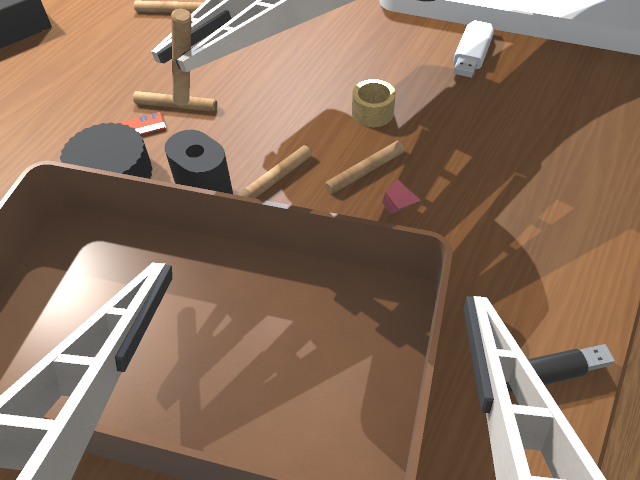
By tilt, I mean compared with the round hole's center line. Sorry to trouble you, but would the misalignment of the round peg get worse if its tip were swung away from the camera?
Yes
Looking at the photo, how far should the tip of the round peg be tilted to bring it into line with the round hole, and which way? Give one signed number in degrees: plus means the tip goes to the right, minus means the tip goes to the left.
9°
